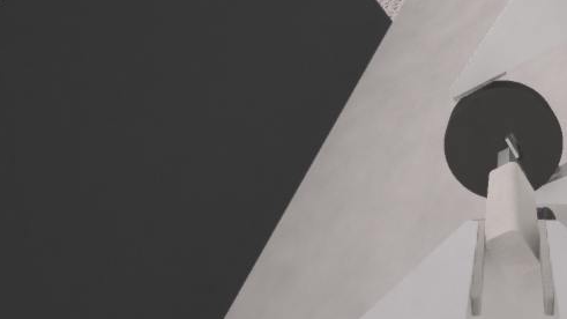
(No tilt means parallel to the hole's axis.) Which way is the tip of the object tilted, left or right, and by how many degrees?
Right, 4 degrees

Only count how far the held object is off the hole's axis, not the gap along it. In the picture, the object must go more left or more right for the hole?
More right

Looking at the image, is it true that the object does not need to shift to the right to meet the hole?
No

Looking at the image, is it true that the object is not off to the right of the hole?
Yes

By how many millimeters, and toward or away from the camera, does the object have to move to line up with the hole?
5.2 mm away from the camera.

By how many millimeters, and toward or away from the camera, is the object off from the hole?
5.2 mm toward the camera.

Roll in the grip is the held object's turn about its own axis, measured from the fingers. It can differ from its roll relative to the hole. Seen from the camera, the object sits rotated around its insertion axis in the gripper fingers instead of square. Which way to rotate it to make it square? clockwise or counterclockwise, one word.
clockwise

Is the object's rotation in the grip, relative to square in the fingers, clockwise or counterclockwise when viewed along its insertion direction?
Counterclockwise

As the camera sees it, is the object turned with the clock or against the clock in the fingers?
against

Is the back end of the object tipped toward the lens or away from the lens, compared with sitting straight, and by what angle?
Away from the lens, 7°

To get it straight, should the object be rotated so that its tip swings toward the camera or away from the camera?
Away from the camera
